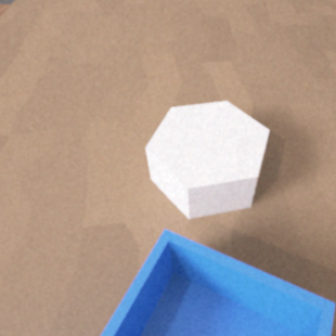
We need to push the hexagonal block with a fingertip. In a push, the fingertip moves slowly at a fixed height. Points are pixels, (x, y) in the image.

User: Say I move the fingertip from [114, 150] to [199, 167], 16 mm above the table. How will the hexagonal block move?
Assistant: It slides, and turns counterclockwise by about 15° (seen from above).
